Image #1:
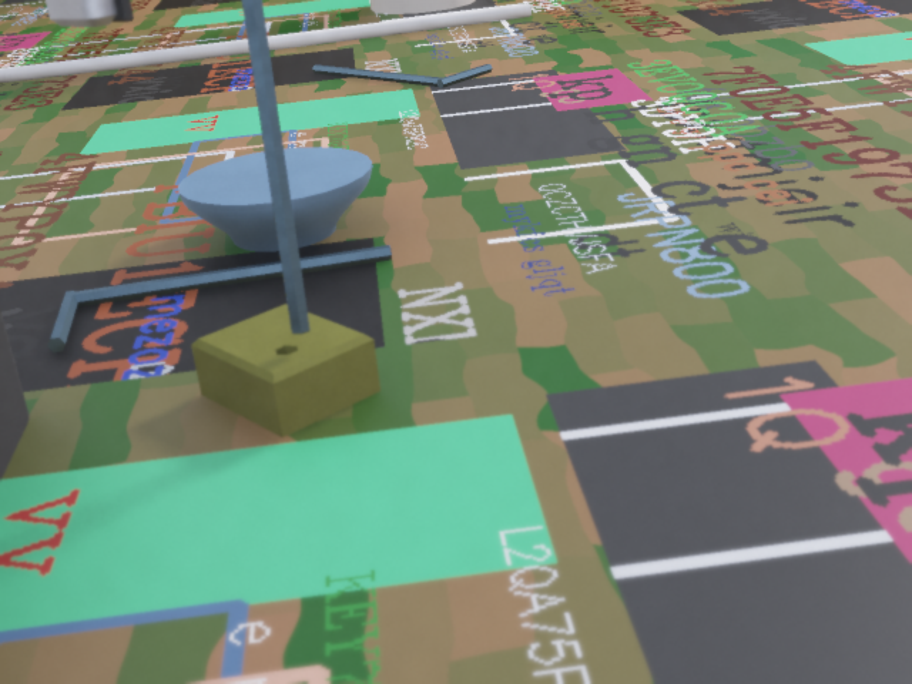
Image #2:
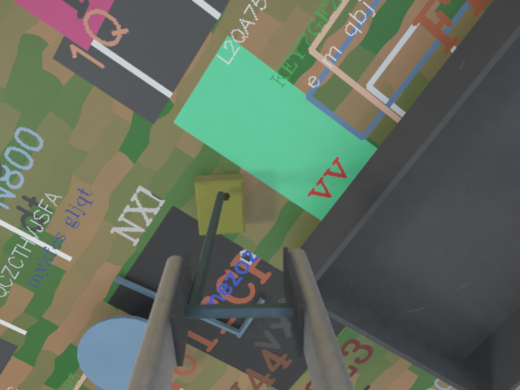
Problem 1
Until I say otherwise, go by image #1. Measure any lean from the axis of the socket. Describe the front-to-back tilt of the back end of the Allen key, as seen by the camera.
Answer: Leaning away from the camera
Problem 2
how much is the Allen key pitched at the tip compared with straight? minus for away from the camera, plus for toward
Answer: +6.9°
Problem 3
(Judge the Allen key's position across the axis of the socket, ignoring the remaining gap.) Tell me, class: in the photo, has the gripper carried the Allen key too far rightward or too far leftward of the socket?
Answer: It has carried it too far rightward.
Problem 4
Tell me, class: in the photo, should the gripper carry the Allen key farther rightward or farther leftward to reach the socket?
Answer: It should carry it farther leftward.
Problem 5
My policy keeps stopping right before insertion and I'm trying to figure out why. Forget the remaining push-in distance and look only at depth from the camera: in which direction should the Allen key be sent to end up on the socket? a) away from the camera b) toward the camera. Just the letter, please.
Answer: a
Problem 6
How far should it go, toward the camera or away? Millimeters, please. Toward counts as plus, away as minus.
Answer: -1 mm
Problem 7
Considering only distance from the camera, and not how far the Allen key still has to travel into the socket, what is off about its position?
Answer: It is too close to the camera
